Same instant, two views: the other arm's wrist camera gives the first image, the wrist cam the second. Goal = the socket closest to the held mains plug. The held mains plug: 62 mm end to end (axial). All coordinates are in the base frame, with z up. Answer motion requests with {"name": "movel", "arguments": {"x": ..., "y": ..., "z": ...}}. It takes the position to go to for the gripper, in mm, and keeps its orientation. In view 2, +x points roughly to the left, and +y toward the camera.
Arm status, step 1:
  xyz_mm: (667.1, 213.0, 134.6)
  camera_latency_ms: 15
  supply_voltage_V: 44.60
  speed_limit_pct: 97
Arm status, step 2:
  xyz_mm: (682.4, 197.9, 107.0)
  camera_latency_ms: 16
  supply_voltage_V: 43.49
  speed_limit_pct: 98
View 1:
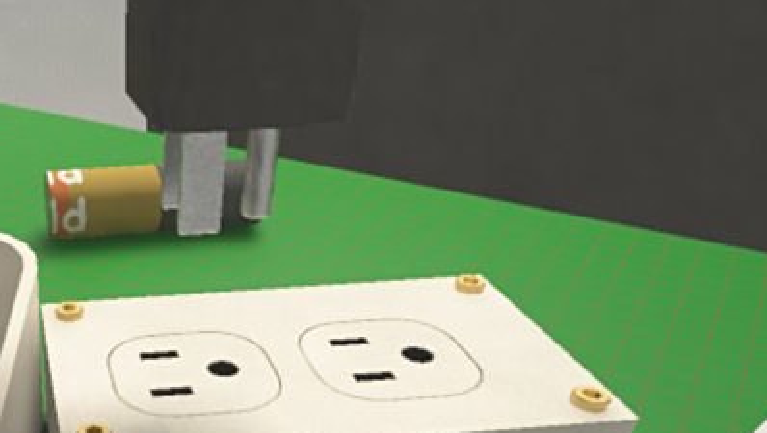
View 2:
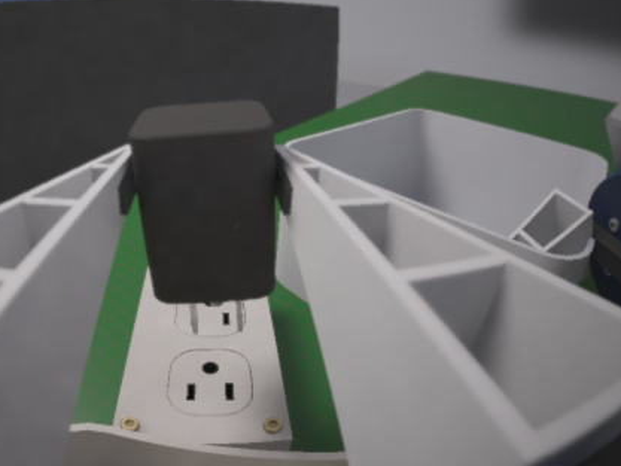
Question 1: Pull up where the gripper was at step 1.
(667.1, 213.0, 134.6)
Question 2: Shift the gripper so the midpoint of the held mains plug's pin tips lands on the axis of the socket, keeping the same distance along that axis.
{"name": "movel", "arguments": {"x": 684.7, "y": 199.7, "z": 107.0}}
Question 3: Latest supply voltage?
43.49 V
